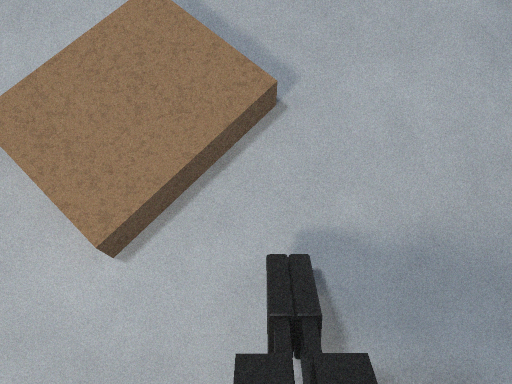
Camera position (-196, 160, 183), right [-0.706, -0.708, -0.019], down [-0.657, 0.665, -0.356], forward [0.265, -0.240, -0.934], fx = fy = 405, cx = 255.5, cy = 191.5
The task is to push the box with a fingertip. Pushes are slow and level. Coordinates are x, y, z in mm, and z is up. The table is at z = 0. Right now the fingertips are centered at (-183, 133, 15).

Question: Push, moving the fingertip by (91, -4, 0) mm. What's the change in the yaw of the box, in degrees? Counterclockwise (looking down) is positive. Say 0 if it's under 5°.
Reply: 0

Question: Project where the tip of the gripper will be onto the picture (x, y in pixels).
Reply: (152, 131)
